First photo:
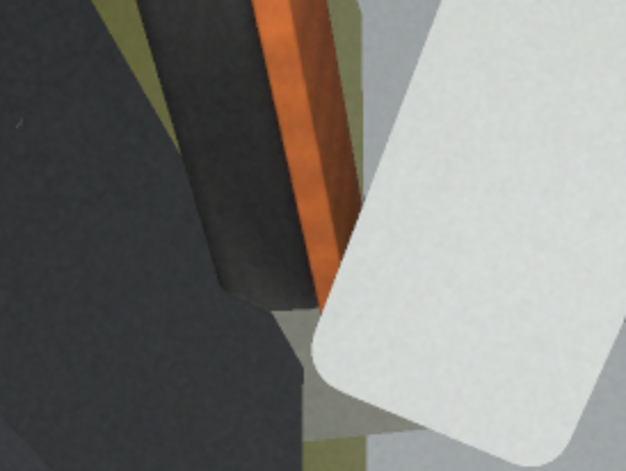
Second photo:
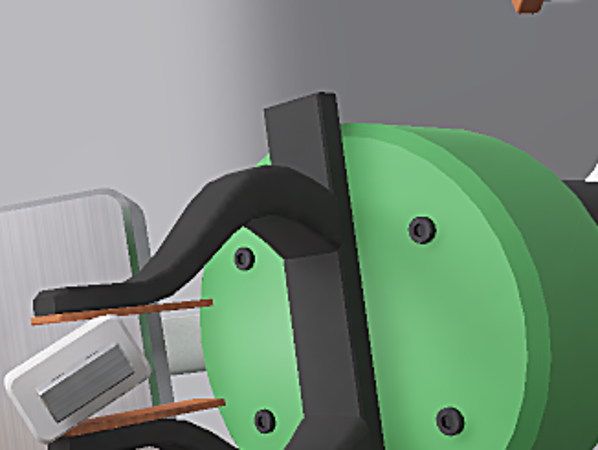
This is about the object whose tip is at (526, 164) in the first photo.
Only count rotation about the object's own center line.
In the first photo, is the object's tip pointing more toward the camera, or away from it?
away
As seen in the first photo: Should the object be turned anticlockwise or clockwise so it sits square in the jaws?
anticlockwise
